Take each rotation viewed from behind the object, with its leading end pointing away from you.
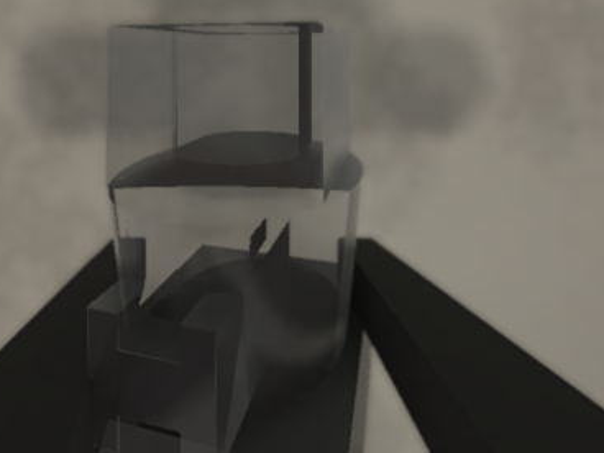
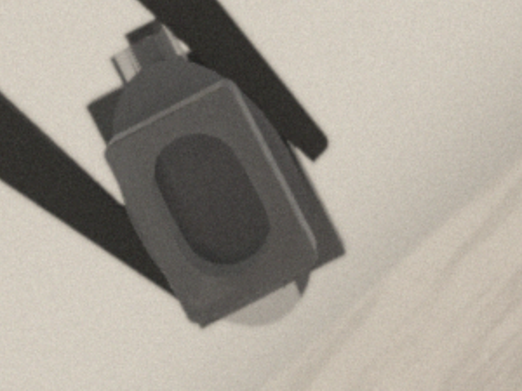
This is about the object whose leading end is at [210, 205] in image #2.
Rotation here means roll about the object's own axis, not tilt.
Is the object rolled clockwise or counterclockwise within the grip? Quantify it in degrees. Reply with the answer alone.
Counterclockwise, 20°

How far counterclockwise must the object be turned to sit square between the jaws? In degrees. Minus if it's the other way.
-20
